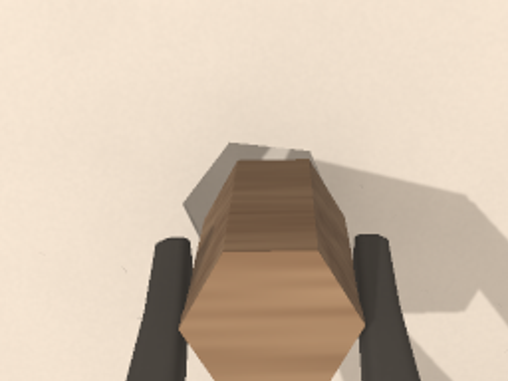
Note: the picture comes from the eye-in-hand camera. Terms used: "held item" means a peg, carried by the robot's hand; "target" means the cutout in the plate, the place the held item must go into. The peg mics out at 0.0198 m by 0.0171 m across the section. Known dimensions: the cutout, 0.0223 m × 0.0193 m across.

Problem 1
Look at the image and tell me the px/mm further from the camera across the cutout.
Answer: 6.6

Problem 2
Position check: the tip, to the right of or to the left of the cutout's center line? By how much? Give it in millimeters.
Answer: right, 1.7 mm

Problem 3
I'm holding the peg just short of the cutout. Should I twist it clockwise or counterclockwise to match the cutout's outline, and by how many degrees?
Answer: Clockwise, 8 degrees.

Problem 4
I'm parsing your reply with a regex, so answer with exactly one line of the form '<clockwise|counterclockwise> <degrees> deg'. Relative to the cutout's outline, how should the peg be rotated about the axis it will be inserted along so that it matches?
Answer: clockwise 8 deg

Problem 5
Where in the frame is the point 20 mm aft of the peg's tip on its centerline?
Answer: (273, 270)

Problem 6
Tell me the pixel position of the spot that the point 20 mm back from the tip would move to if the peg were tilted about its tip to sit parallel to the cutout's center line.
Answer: (279, 277)

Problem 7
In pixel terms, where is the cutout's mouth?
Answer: (261, 211)

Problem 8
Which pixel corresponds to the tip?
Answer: (274, 218)

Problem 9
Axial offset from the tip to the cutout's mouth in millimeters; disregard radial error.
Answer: 0.7 mm

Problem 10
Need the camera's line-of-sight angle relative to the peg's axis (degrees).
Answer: 18°

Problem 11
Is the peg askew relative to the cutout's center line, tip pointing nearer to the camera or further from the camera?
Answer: further

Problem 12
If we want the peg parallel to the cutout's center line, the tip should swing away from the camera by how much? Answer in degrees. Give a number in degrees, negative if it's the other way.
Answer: -3

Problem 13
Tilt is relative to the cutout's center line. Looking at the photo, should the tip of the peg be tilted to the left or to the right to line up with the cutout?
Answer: To the left.

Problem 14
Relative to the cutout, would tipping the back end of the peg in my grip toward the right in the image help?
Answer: Yes

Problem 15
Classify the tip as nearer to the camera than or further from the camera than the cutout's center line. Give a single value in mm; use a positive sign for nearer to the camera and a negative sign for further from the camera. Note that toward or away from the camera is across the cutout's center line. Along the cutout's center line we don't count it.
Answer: -0.8

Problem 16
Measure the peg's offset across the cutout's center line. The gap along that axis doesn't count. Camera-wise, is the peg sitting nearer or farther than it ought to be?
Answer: farther
